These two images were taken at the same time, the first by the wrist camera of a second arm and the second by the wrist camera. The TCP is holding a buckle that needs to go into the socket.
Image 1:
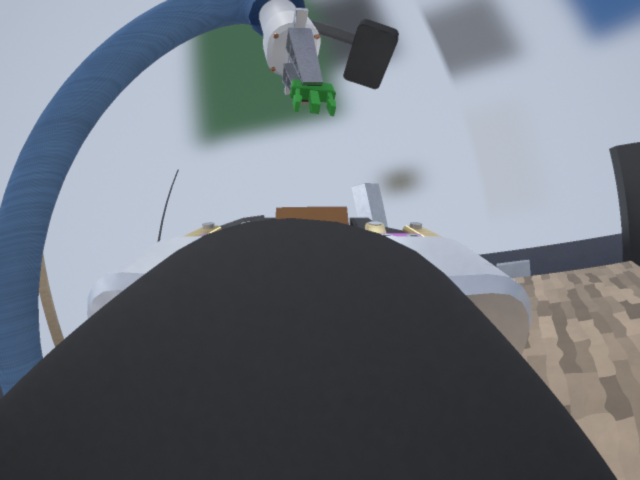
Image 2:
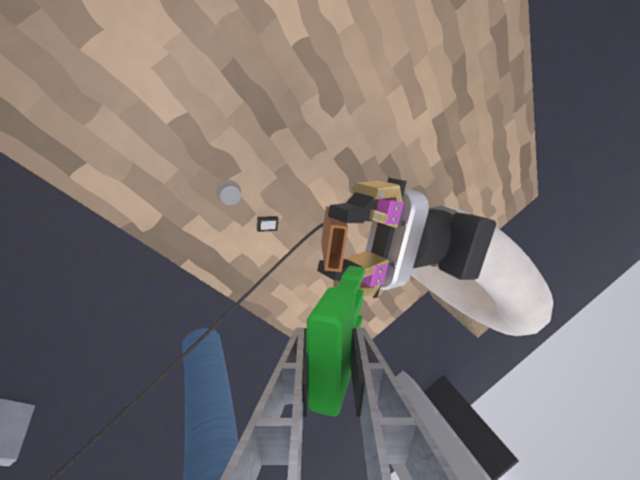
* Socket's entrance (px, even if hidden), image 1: [311, 212]
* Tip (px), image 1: [315, 108]
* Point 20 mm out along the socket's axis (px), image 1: [309, 176]
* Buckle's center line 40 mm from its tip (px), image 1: [312, 90]
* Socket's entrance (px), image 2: [336, 248]
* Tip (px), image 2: [356, 294]
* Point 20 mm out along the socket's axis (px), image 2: [339, 260]
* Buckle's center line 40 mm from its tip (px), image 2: [331, 350]
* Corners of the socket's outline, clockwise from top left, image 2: [333, 227], [345, 228], [339, 269], [327, 268]
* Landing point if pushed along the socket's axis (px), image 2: [339, 242]
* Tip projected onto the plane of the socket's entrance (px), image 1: [321, 211]
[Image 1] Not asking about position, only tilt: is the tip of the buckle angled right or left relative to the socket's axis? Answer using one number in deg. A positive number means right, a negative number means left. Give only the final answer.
1
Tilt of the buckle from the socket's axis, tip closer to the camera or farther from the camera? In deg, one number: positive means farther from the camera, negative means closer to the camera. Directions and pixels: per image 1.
-19
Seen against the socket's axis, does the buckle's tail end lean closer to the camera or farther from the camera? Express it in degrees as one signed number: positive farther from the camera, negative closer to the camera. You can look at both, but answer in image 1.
19
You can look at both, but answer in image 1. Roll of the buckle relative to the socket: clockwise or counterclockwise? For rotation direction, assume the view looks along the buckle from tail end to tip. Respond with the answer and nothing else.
Counterclockwise
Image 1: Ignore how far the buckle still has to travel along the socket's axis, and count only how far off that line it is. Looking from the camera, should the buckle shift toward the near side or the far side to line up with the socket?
Far side
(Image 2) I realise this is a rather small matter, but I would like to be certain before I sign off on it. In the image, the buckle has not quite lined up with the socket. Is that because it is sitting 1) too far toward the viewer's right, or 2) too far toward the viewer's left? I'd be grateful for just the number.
1
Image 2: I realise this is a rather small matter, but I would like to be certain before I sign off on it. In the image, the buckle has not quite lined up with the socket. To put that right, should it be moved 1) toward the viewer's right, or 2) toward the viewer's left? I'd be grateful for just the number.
2
